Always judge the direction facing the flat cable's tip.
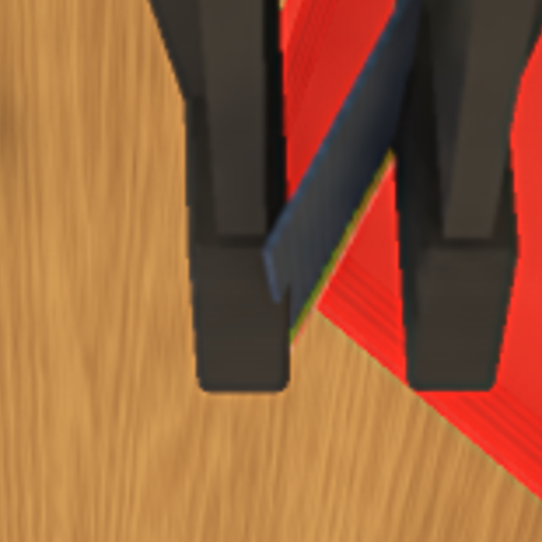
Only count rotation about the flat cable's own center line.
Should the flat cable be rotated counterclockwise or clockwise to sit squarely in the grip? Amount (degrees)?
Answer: 29.8 degrees clockwise

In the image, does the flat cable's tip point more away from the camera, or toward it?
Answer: away
